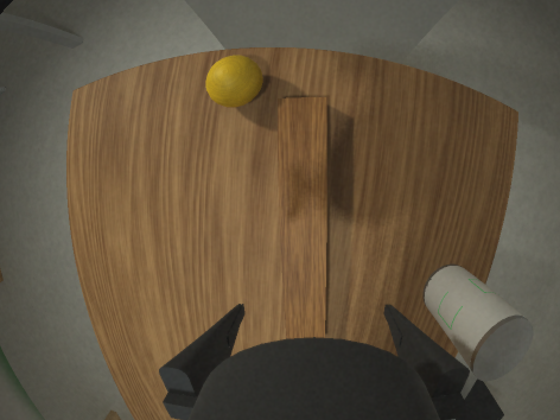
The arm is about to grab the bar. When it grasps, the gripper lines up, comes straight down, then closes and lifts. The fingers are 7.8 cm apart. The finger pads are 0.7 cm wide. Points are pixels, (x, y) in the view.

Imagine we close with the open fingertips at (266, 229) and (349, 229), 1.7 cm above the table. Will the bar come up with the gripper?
Yes
